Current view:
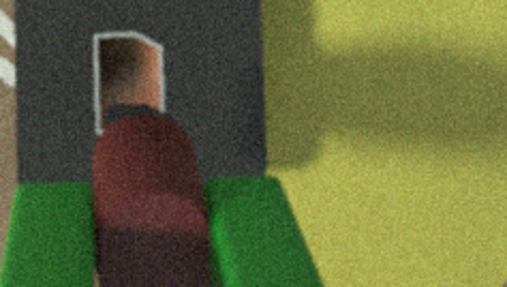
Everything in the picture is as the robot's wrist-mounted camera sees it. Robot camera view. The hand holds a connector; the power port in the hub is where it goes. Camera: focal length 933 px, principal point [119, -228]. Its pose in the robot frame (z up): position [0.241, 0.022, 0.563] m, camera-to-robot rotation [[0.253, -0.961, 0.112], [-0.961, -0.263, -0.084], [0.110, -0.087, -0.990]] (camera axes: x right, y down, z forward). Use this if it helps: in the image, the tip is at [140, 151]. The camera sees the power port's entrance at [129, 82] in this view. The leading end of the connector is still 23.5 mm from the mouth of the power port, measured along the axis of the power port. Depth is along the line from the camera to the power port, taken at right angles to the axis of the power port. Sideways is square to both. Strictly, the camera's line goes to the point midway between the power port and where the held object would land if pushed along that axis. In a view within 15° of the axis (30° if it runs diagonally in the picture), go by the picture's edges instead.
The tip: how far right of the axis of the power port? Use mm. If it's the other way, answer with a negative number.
-3.3

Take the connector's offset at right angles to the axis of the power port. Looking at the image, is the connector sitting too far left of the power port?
Yes

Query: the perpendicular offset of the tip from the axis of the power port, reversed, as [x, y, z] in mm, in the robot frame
[5.8, 0.5, 0.0]

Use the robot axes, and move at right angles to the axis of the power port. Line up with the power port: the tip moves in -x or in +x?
+x

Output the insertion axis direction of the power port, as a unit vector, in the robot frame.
[0.00, 0.00, -1.00]

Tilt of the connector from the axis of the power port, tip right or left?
Right

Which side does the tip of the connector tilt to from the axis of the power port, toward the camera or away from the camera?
Toward

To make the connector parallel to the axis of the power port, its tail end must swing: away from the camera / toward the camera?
Toward

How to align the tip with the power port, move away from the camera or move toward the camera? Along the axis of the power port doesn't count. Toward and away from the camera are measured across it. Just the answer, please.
Toward
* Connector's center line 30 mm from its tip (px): [154, 257]
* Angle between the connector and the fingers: 2°
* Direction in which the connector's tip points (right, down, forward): [-0.04, -0.07, 1.00]
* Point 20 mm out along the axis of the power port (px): [143, 110]
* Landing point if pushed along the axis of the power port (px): [124, 112]
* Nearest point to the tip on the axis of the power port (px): [146, 115]
